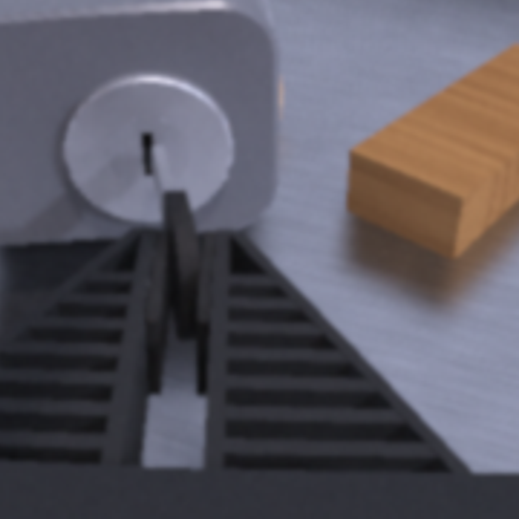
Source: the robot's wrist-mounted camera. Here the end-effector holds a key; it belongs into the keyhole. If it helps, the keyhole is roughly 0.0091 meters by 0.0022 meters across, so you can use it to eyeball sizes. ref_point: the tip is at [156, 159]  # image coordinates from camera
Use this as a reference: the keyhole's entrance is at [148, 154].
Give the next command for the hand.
Swing the key's back end 7° to the left, pivoting on its tip. Turn it 2° anticlockwise, as seen from its back end. Move the key 1.5 mm to the left and 1.0 mm further from the camera. Then guide it straight in.
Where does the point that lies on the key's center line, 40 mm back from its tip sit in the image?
[189, 298]
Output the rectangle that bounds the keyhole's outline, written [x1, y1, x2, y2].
[140, 132, 156, 175]
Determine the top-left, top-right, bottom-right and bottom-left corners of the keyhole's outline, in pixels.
[140, 132], [152, 132], [156, 175], [144, 175]
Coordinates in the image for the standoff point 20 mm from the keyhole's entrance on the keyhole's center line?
[146, 216]
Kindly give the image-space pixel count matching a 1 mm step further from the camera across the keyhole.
4.7
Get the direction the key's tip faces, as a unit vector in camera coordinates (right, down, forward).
[-0.19, -0.66, 0.73]
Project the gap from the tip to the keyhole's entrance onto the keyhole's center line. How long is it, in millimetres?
3.3 mm
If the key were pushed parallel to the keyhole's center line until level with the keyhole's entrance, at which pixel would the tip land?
[157, 149]
